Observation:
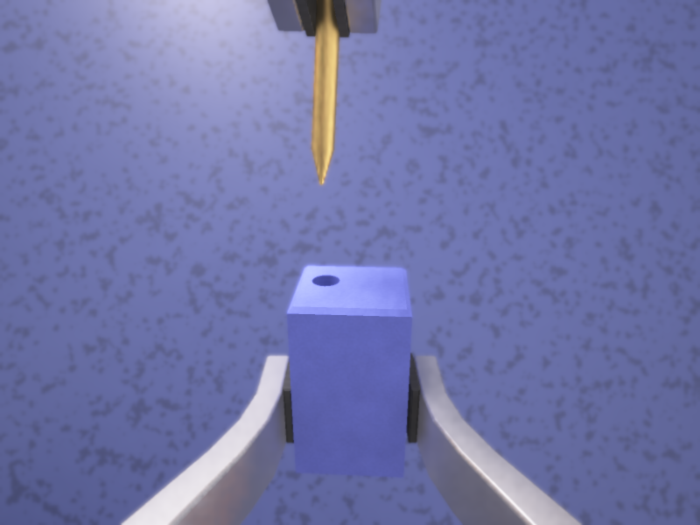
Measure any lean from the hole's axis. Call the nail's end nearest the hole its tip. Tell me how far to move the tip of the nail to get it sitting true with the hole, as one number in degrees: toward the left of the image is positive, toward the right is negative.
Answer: -4°
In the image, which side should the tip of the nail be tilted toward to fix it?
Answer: Right
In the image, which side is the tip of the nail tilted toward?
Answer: Left
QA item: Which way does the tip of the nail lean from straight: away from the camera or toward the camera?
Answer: The tip leans 9° toward the camera.
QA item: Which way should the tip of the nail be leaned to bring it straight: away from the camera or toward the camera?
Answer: The tip should be leaned 9° away from the camera.
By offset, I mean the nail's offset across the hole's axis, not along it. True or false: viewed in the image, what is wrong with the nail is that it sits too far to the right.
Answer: False
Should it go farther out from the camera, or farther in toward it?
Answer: Farther in toward the camera, 1.1 mm.
